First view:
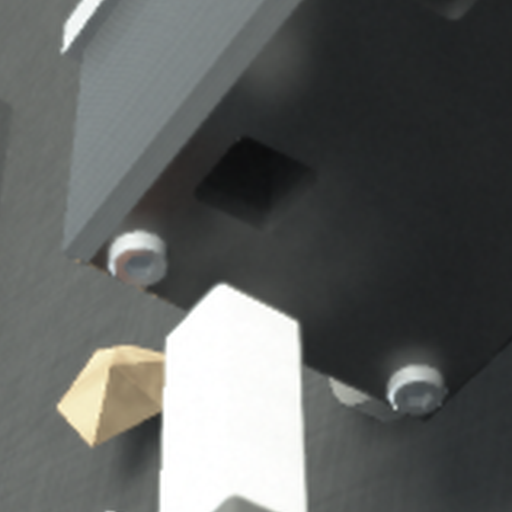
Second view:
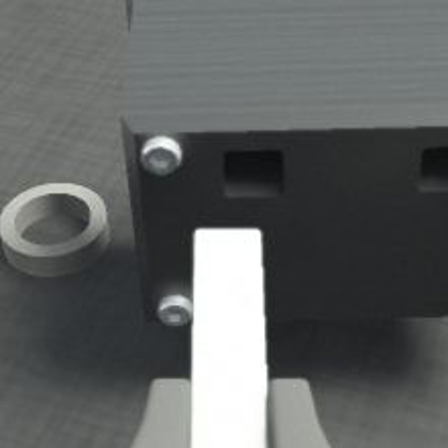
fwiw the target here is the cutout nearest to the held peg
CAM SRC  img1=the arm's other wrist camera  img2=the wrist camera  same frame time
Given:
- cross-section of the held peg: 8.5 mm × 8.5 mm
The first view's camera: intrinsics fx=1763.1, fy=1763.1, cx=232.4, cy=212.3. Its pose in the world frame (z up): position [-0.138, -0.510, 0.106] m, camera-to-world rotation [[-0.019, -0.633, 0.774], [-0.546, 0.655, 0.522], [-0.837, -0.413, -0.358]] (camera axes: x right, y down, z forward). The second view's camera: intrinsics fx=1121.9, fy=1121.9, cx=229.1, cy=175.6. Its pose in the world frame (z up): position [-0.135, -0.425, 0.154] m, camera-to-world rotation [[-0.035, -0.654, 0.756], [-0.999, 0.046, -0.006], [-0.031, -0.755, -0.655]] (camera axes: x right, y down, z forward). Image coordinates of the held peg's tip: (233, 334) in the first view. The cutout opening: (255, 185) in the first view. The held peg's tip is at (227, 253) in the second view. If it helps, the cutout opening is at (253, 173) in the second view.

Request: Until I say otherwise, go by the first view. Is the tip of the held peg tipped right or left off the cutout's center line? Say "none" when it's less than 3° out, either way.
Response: none
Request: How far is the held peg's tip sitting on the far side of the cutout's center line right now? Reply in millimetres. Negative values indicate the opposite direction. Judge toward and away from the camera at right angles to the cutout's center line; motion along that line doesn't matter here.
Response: +3.1
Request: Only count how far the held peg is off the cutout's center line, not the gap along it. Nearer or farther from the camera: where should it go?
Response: nearer
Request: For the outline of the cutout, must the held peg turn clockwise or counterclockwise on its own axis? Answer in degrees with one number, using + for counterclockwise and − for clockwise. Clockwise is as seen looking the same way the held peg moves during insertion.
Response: +2
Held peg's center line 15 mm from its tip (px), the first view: (233, 468)
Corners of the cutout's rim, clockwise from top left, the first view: (242, 132), (323, 174), (269, 235), (189, 195)
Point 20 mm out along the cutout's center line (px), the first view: (258, 341)
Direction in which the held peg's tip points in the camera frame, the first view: [0.00, -0.65, 0.76]
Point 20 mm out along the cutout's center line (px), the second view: (255, 273)
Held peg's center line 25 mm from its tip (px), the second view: (228, 403)
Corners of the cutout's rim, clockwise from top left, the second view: (221, 151), (284, 149), (283, 195), (224, 197)
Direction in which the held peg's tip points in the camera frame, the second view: [-0.01, -0.65, 0.76]
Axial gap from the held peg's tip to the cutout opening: 16.1 mm
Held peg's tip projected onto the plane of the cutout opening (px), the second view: (227, 174)
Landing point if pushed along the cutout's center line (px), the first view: (233, 211)
